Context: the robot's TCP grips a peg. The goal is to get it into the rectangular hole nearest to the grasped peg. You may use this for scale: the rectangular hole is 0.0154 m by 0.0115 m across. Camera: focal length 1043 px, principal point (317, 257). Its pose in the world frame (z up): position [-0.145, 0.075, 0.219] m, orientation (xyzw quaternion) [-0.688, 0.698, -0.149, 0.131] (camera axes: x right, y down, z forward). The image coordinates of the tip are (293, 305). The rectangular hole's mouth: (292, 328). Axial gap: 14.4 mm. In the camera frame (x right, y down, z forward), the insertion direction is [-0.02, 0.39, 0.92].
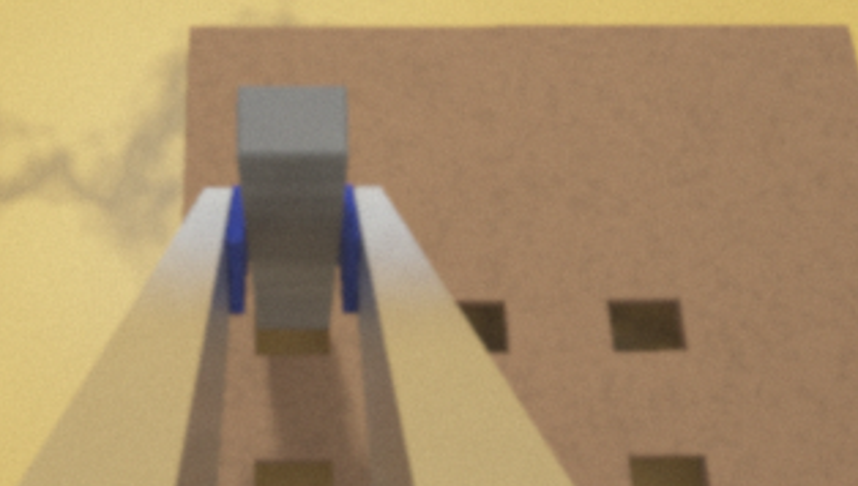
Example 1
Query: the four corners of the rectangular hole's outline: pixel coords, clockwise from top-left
(254, 303), (329, 302), (330, 355), (254, 356)

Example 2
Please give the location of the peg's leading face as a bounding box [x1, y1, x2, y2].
[260, 283, 327, 327]

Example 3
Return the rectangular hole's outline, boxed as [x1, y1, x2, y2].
[254, 302, 330, 356]

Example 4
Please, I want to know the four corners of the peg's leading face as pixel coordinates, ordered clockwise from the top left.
(260, 283), (326, 283), (327, 326), (260, 327)

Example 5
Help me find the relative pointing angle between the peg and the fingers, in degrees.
48

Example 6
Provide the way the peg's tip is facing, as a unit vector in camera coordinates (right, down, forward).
[-0.02, 0.34, 0.94]

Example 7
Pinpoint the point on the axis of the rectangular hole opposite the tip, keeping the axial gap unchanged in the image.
(292, 304)

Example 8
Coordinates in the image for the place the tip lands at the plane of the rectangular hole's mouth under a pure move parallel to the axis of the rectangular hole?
(293, 329)

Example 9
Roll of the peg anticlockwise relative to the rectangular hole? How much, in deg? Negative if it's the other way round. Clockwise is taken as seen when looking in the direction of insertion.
0

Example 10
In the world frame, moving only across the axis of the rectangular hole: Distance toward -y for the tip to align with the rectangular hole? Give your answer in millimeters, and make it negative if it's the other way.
-0.3

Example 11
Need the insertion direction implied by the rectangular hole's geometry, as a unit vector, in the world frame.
[0.00, 0.00, -1.00]

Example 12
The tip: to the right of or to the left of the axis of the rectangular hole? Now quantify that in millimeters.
0.3 mm right

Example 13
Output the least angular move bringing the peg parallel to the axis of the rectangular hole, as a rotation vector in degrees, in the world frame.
[0, 3, 0]

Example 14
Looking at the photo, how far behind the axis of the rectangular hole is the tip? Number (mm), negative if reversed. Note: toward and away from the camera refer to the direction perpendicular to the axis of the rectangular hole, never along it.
-0.1

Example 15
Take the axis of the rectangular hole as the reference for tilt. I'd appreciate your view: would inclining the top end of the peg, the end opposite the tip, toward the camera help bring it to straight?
No
